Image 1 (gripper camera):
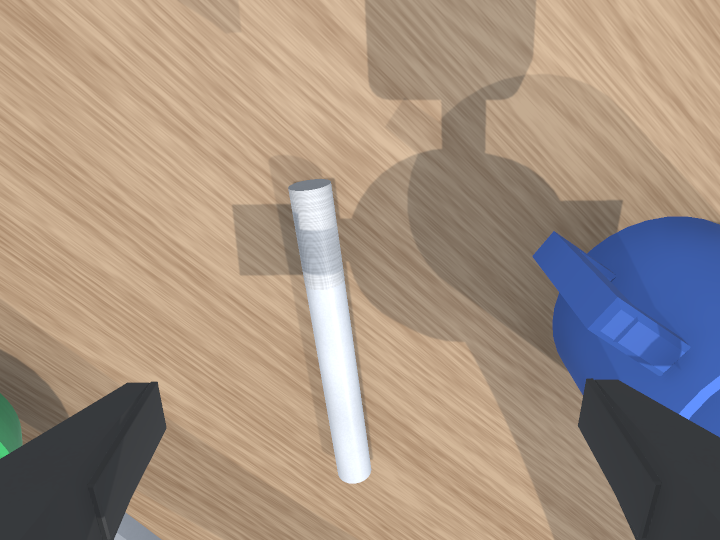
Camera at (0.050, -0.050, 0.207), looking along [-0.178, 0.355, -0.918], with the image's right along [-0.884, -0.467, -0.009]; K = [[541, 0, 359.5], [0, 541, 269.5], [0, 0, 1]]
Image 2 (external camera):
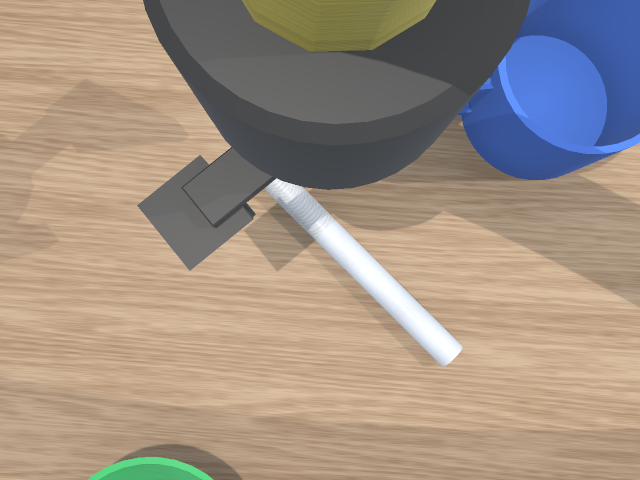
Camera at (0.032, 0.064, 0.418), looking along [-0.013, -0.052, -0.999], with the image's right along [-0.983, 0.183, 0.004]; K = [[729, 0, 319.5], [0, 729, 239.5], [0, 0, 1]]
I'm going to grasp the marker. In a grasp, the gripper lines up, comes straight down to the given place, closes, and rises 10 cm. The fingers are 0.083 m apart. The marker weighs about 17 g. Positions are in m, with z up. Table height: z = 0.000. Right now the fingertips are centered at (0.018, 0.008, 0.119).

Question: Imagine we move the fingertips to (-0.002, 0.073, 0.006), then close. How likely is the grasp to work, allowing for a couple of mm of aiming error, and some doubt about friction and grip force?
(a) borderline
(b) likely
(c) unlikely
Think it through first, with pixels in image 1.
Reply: Open fingertips: (243, 368) and (432, 367)
Their height above the table: 0.006 m
Way in: clear.
The fingers overlap it by 0.010 m from their tips.
Width at the pads: 0.016 m
Once gripped, the pads press on it head-on.
Weight: about 17 g
Center of mass: (334, 344), 0.013 m horizontally from the middle of where it's gripped
The pads can hold that.
Answer: b

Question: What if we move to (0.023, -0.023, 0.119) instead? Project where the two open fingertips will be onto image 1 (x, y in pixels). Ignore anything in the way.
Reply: (195, 266) and (666, 262)

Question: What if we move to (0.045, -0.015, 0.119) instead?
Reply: (62, 251) and (536, 246)

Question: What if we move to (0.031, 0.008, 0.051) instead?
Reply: (196, 251) and (465, 248)

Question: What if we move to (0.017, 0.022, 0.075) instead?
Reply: (202, 346) and (497, 343)
